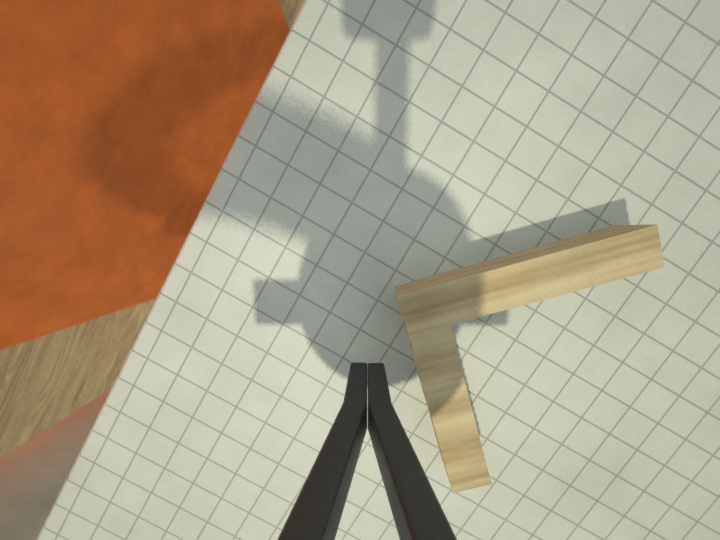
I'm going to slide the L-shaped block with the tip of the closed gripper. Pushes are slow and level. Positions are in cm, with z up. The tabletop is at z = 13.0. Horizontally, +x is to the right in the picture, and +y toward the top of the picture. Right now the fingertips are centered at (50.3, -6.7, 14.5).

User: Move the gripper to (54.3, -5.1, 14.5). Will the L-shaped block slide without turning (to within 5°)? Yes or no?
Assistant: Yes
